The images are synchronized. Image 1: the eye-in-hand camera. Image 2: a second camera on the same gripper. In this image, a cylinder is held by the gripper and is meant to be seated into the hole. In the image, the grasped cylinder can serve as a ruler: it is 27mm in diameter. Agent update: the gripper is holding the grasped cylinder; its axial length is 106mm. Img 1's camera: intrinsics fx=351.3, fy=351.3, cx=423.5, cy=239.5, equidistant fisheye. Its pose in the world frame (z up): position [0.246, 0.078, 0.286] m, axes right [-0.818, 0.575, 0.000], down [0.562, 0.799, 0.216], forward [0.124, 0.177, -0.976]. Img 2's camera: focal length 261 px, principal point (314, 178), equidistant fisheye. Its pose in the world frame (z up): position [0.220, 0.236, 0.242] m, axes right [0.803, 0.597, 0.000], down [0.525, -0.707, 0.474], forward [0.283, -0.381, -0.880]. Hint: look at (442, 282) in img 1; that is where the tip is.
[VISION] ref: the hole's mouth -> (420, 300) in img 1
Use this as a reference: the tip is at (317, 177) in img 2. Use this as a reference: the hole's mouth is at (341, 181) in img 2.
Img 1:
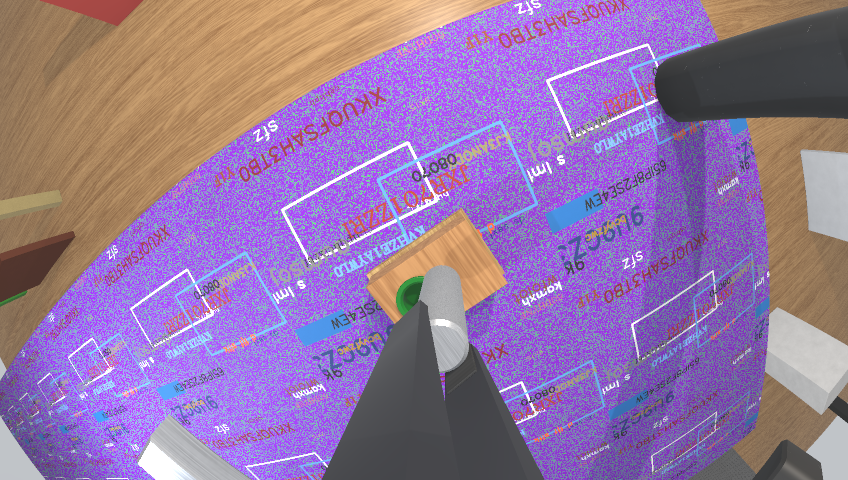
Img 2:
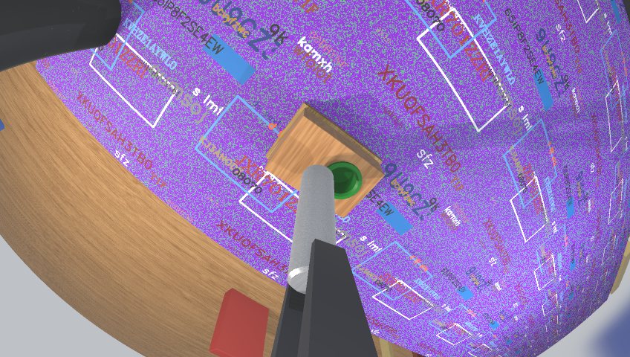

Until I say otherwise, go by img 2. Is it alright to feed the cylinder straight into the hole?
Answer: Not yet. Swing the cylinder's back end 2.6 deg right and 4.3 deg towards the camera, pivoting on its tip. Shift the cylinder 20 mm right and 12 mm away from the camera. Then slide it straight in.
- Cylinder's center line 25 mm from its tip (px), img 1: (441, 293)
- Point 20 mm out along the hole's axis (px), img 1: (420, 311)
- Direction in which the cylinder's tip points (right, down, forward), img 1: [0.06, -0.16, 0.99]
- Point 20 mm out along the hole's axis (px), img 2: (343, 193)
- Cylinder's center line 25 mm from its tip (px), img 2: (316, 194)
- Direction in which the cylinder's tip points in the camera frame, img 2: [0.04, -0.54, 0.84]
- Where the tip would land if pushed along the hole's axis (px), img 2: (317, 172)
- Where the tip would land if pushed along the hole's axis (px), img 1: (441, 279)
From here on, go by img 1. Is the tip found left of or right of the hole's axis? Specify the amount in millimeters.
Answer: 16 mm right
